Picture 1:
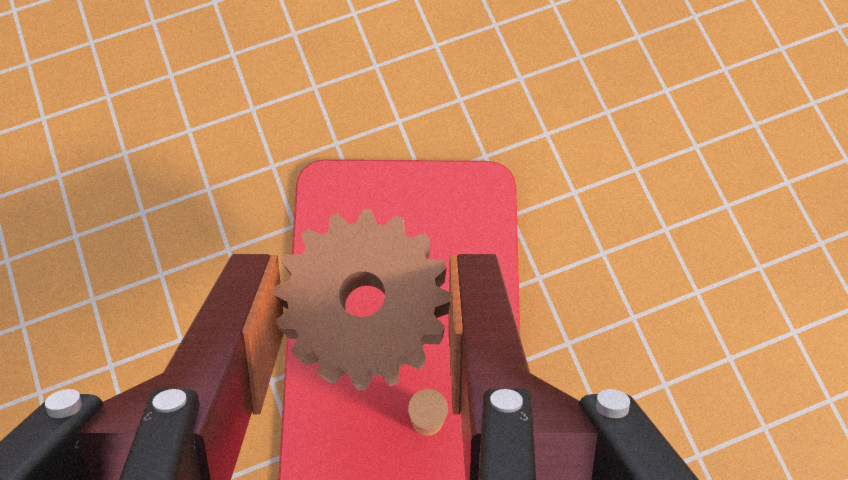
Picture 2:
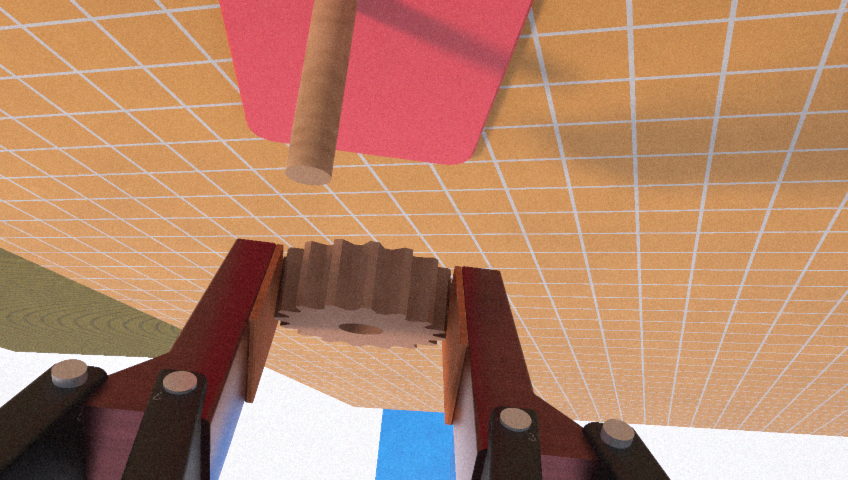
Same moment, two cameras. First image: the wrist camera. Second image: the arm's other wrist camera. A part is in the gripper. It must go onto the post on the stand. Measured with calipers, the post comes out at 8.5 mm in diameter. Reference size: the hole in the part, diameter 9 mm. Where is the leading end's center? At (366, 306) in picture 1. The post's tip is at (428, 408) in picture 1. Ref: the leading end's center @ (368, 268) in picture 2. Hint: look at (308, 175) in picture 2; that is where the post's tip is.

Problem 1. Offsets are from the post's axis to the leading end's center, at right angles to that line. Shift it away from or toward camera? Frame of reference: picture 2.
Toward
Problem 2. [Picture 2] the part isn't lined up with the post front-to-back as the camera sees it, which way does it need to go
forward, toward the camera
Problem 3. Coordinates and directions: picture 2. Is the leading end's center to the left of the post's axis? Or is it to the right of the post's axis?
right
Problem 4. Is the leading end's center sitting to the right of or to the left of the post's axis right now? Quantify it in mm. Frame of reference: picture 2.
14.0 mm right
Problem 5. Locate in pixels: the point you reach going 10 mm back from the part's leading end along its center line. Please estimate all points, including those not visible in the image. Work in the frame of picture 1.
(363, 296)
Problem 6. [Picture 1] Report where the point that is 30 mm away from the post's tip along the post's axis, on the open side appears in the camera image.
(429, 397)
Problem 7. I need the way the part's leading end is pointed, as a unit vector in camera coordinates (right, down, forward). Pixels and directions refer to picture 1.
[0.00, 0.28, 0.96]
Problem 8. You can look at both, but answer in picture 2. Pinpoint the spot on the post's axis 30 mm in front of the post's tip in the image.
(282, 335)
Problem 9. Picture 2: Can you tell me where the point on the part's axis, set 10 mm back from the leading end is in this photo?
(362, 316)
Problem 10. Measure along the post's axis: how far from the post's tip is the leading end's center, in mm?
10.0 mm
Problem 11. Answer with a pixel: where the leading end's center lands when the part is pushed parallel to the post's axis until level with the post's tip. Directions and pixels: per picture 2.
(374, 223)
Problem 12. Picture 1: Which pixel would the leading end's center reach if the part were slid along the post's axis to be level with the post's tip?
(369, 315)
